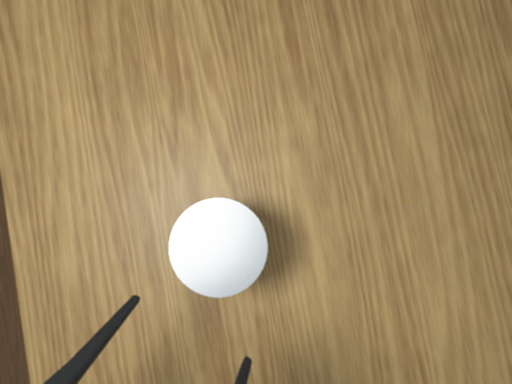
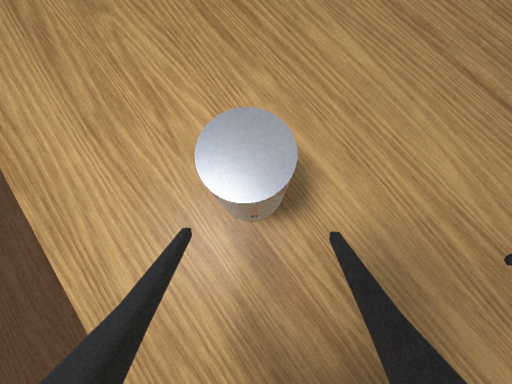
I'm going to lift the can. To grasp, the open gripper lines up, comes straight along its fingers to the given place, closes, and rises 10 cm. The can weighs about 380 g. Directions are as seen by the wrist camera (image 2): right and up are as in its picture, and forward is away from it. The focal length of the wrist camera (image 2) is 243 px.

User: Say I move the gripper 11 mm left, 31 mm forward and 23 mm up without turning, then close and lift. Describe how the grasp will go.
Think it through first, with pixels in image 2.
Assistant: Open fingertips: (187, 195) and (301, 197)
Their height above the table: 97 mm
Way in: clear.
The fingers overlap it by 15 mm from their tips.
They meet a corner or a slope.
That's too steep for friction to hold.
Answer: It slips out as the fingers close.

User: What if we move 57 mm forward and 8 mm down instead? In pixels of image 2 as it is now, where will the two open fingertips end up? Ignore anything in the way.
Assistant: (209, 230) and (309, 233)

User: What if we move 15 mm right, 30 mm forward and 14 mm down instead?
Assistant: (223, 245) and (338, 248)

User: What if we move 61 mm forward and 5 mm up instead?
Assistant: (210, 215) and (308, 218)

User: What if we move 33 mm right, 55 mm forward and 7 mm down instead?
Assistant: (248, 229) and (349, 232)
